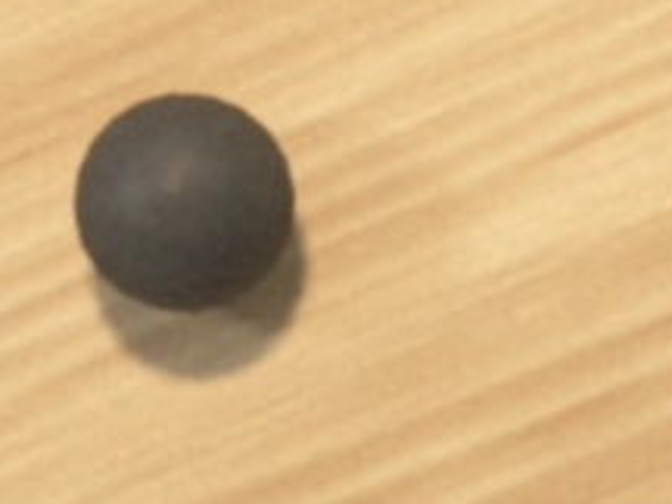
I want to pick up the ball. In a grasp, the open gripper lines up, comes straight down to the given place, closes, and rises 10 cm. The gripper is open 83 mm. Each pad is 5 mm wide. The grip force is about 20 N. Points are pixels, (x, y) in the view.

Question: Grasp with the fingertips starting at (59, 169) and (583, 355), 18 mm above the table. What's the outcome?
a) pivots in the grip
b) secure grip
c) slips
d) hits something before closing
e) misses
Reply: b
